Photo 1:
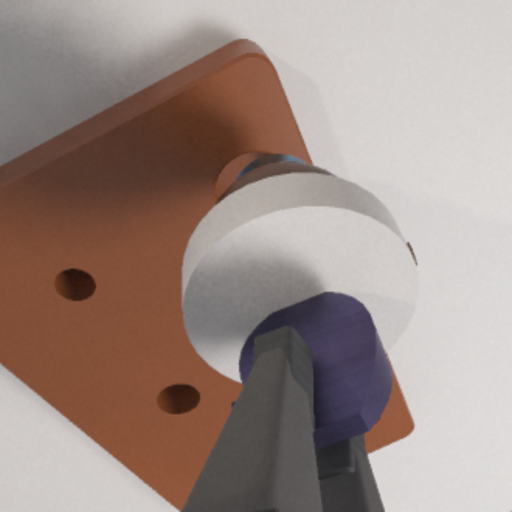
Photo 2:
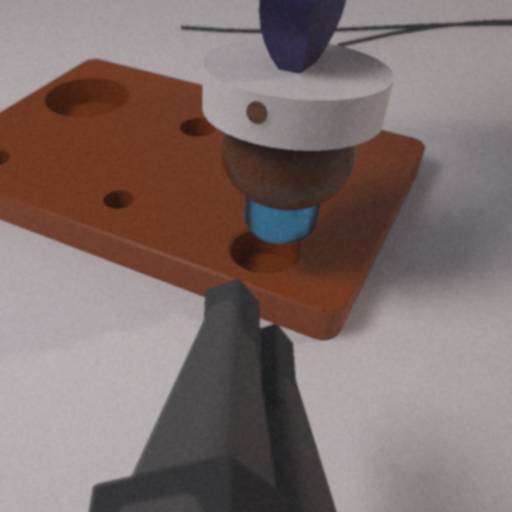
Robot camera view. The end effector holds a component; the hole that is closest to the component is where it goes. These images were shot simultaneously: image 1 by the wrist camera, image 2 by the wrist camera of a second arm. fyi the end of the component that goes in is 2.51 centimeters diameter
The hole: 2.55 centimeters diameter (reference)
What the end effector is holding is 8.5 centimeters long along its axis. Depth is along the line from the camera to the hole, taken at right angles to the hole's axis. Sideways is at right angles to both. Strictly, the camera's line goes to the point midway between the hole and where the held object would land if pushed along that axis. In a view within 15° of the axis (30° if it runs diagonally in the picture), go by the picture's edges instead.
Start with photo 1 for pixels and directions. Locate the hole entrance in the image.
(255, 193)
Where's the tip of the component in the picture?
(275, 191)
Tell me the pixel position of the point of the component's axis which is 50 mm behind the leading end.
(302, 307)
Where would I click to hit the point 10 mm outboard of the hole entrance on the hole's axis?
(261, 208)
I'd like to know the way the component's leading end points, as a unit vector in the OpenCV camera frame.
[-0.15, -0.73, 0.66]
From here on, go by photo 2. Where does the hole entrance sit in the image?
(264, 248)
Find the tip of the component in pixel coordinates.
(279, 225)
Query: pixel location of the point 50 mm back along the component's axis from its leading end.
(297, 72)
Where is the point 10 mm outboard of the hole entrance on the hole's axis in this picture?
(265, 227)
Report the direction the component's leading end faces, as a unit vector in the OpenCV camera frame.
[-0.05, 0.75, 0.66]
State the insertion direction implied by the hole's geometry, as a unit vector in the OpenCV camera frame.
[-0.02, 0.67, 0.74]
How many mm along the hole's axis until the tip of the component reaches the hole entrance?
18 mm
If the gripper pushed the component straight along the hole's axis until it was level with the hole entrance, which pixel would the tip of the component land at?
(275, 264)
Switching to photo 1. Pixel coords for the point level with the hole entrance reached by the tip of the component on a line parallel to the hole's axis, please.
(262, 165)
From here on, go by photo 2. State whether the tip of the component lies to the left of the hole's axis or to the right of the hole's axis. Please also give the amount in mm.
Right, 5 mm
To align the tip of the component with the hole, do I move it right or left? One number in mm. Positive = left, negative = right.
5
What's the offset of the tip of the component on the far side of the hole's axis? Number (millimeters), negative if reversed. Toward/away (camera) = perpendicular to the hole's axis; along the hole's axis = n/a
-8
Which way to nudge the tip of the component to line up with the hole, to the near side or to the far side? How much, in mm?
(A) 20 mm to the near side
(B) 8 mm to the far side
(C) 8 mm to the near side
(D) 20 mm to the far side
B
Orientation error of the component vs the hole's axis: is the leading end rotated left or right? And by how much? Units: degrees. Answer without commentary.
Left, 1 degree
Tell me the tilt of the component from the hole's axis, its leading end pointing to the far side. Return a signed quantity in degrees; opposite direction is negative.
-7
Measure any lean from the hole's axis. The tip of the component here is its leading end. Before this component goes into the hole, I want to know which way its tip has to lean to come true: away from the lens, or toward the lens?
Away from the lens
